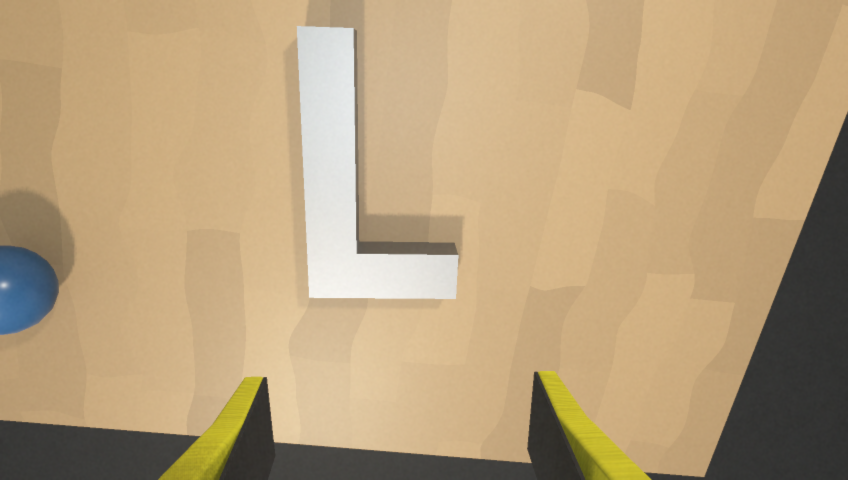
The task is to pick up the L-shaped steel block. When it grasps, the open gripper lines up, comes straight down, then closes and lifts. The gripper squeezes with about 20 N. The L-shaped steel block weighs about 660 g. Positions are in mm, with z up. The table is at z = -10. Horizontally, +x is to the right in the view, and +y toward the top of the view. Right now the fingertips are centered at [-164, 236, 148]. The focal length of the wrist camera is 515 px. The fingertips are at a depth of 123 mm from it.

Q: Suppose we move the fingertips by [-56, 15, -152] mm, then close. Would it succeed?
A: No

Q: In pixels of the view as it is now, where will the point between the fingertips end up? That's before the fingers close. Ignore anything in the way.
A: [289, 198]
